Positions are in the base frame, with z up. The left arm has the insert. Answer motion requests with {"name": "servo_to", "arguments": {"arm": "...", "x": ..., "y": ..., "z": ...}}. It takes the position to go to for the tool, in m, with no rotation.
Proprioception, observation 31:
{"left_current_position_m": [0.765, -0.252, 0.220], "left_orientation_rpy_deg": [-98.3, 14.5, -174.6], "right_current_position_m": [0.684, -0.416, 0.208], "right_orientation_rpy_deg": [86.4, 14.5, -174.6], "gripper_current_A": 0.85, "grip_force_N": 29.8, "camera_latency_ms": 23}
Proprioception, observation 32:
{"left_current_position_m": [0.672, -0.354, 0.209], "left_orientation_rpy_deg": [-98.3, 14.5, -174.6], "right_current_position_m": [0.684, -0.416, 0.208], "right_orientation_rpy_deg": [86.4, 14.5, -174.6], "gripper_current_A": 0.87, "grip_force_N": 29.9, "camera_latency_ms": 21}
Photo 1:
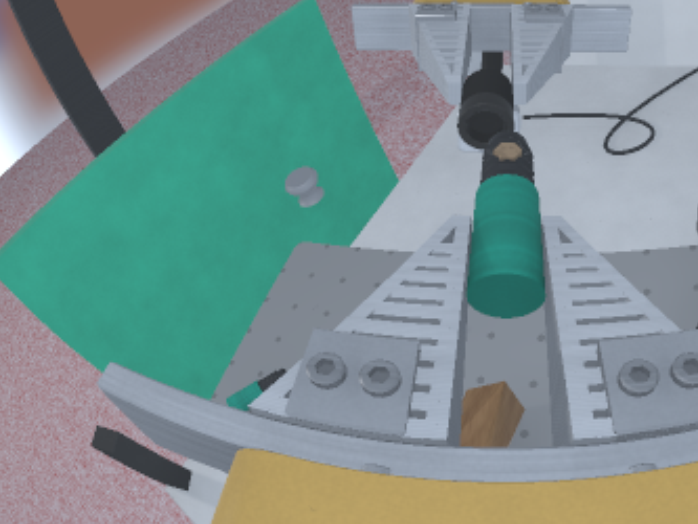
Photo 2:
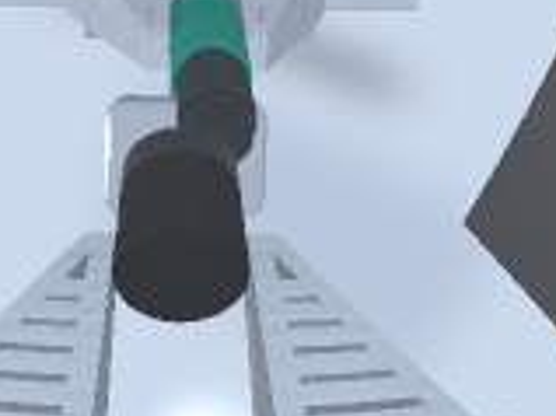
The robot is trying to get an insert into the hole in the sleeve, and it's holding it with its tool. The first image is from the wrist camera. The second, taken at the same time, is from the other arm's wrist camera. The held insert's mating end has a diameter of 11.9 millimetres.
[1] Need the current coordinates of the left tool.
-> [0.672, -0.354, 0.209]
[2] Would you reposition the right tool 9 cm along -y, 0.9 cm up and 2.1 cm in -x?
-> {"name": "servo_to", "arguments": {"arm": "right", "x": 0.663, "y": -0.506, "z": 0.217}}
